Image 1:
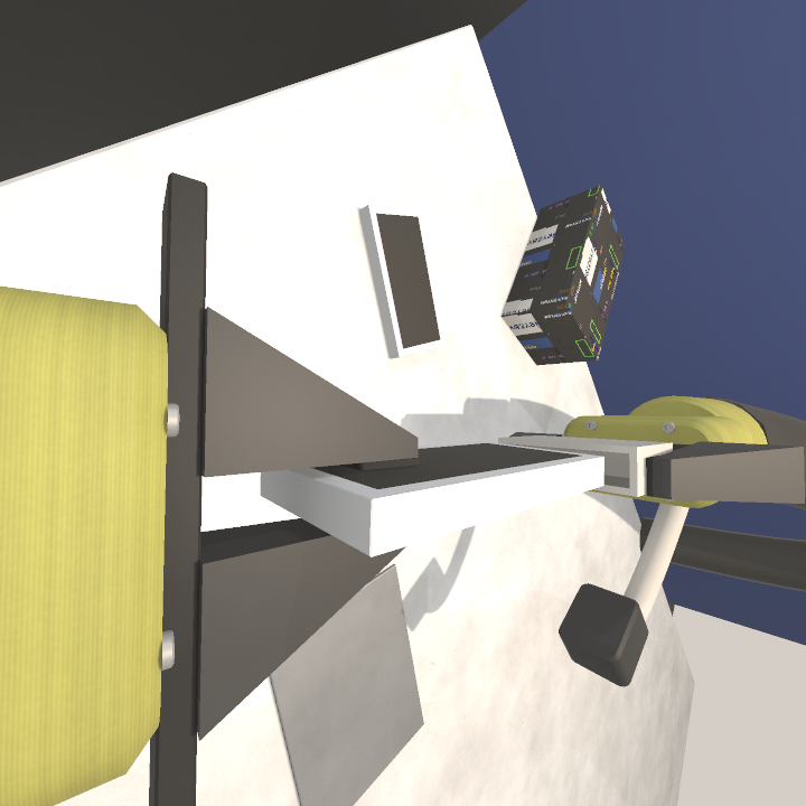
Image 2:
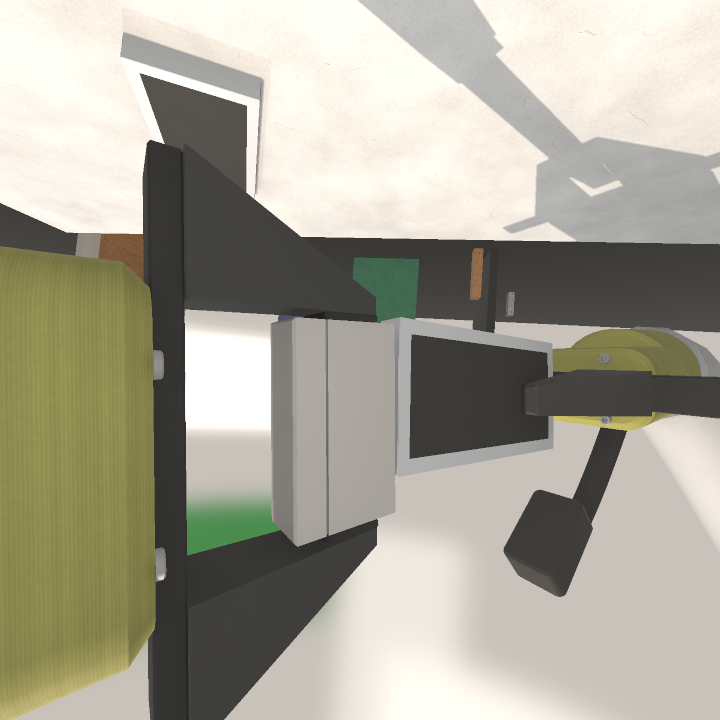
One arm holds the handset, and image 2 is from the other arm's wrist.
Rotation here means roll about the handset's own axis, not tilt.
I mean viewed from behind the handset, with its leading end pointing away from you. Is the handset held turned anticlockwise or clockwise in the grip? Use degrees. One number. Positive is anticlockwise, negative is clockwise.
-3
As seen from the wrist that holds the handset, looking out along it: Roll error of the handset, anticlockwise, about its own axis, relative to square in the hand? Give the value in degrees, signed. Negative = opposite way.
-3
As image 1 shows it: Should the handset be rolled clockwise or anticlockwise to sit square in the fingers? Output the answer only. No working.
anticlockwise
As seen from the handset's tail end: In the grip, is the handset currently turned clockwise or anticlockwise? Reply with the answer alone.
clockwise
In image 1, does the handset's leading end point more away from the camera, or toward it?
away
